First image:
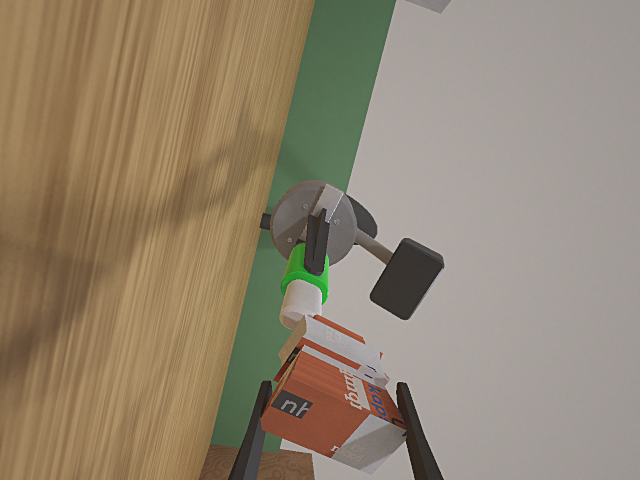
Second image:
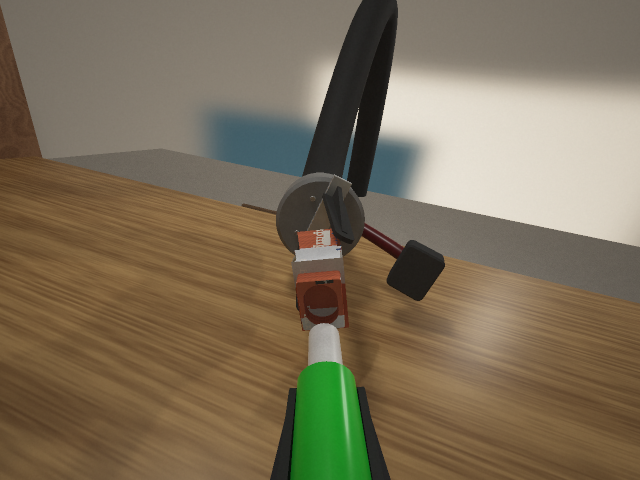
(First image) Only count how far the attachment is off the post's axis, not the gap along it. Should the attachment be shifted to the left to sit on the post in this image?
Yes

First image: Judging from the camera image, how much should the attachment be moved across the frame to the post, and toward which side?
14.3 mm toward the left

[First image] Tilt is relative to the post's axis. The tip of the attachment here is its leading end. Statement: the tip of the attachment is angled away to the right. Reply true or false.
false

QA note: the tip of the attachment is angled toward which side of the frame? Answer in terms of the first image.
Left

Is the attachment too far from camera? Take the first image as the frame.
Yes

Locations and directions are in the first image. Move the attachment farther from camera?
No

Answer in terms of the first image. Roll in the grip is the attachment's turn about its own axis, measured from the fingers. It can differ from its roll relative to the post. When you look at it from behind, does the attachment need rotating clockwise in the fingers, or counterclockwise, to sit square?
counterclockwise

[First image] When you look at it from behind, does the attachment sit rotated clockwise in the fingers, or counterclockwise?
clockwise

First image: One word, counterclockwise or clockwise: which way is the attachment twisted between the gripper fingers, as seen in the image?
clockwise

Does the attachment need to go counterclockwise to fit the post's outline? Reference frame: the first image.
Yes

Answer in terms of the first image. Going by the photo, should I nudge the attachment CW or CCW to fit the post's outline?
Nudge it 4.4° CCW.

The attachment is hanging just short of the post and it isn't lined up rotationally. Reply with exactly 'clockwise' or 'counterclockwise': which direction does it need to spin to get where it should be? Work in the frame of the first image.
counterclockwise

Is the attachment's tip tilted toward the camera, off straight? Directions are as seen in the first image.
No.

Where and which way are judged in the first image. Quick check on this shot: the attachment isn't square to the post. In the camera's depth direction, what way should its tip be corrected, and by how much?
Toward the camera, 1.7°
